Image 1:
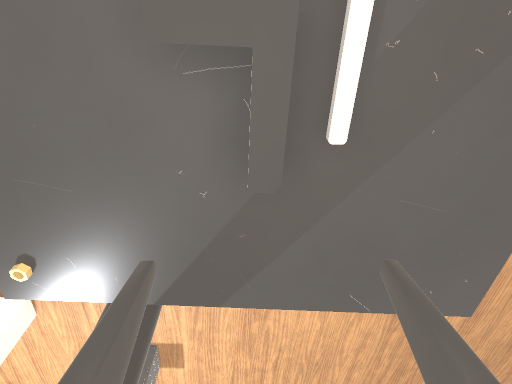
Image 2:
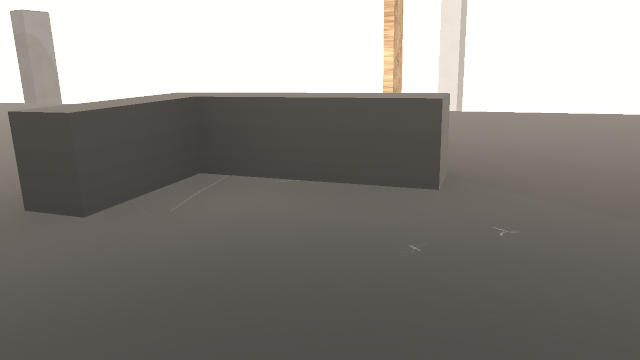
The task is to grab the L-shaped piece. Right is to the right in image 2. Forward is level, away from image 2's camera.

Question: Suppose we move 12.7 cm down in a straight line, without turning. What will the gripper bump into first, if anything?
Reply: Nothing
